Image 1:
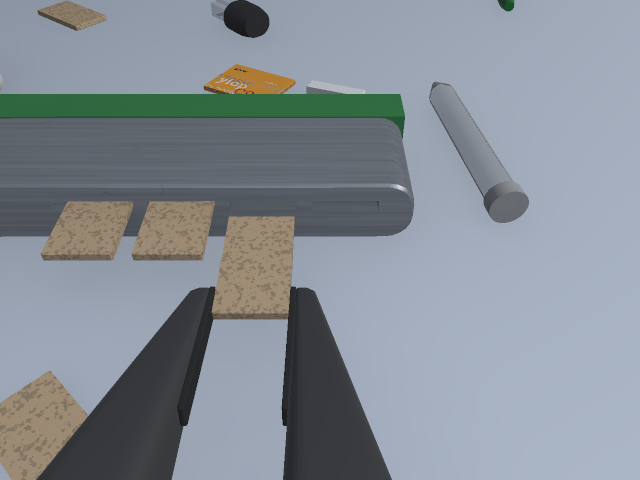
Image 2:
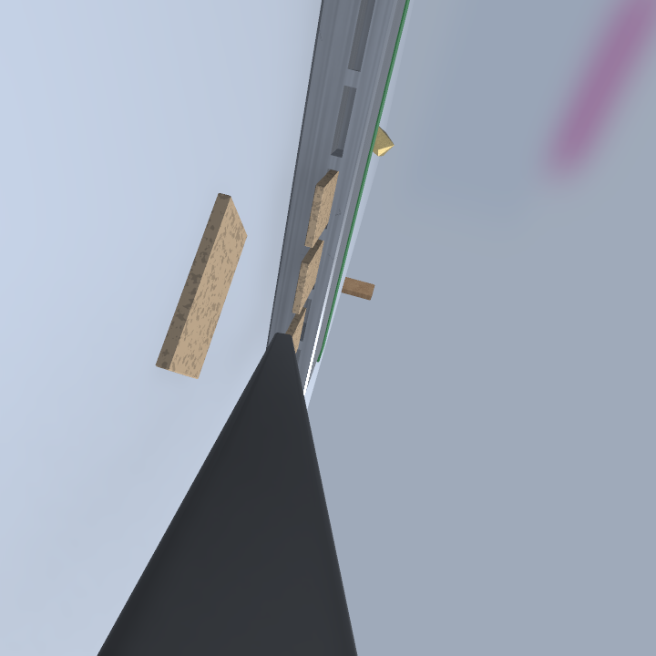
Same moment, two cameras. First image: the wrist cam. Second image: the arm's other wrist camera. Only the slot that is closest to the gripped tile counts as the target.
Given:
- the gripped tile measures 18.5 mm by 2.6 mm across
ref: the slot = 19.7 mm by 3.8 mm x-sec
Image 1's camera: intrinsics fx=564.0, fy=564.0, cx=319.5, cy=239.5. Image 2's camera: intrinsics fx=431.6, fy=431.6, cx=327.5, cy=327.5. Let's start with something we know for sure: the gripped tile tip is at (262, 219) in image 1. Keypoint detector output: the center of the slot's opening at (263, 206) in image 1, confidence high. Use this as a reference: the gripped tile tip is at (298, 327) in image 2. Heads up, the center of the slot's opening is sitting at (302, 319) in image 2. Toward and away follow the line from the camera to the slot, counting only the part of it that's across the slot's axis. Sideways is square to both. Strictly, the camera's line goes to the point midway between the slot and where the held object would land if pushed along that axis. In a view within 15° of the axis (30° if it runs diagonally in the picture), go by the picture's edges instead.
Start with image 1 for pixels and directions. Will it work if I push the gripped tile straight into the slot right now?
Yes. It's lined up and straight, so push it straight in.
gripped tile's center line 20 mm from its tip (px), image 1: (256, 269)
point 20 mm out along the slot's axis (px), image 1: (258, 253)
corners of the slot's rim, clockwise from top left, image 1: (229, 201), (296, 201), (297, 211), (230, 211)
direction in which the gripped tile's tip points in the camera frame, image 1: [0.00, -0.68, 0.73]
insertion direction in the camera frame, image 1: [0.00, -0.68, 0.73]
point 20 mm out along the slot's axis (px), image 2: (289, 347)
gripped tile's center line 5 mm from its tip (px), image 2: (295, 334)
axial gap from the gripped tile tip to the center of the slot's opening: 6.0 mm
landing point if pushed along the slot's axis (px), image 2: (302, 320)
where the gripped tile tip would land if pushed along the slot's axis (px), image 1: (263, 206)
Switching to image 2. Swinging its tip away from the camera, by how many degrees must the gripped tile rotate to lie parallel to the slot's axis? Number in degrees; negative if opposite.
-0.1
